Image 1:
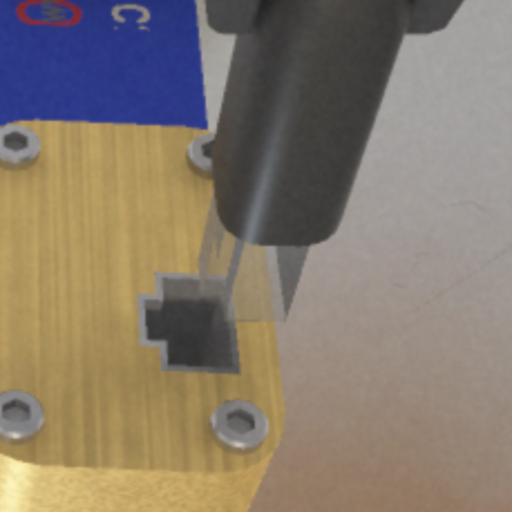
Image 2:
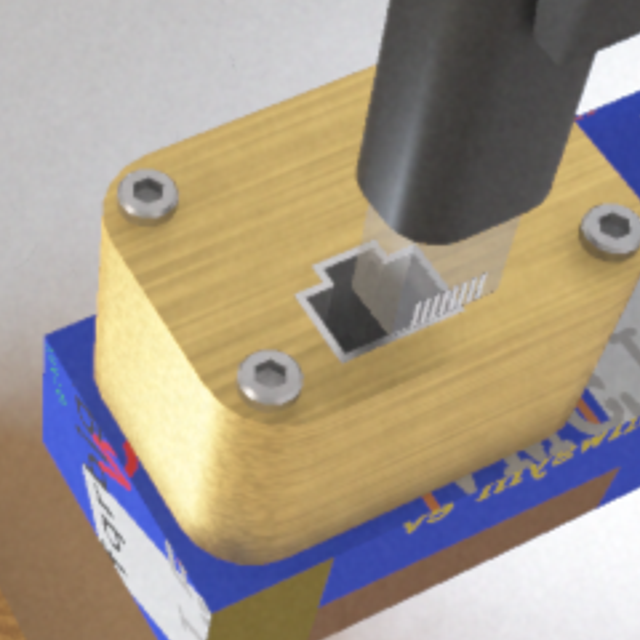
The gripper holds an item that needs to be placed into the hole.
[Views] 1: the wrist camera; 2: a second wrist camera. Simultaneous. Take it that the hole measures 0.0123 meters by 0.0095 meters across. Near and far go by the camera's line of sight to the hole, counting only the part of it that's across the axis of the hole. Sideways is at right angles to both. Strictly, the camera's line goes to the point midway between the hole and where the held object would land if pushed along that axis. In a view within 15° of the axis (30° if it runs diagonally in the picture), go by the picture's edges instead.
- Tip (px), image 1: (249, 280)
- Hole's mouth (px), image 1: (196, 322)
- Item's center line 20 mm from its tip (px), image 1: (283, 155)
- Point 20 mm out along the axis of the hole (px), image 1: (233, 206)
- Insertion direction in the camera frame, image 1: [-0.03, 0.53, 0.85]
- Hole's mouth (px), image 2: (379, 302)
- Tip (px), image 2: (423, 290)
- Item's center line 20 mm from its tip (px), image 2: (463, 140)
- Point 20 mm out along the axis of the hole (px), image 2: (417, 169)
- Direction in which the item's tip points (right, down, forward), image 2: [0.02, 0.53, 0.85]
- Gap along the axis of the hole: 7.3 mm
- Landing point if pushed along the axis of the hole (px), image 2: (409, 334)
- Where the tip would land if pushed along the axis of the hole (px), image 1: (235, 319)
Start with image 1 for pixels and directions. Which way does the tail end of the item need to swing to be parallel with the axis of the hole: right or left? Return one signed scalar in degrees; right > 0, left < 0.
2.7
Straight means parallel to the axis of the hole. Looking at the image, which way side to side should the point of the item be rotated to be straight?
Left
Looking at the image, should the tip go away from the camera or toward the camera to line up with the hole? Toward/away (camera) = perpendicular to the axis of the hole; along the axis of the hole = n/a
Toward
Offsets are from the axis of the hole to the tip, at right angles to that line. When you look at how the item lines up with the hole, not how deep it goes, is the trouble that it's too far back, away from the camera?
Yes
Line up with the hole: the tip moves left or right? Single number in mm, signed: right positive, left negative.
-4.0
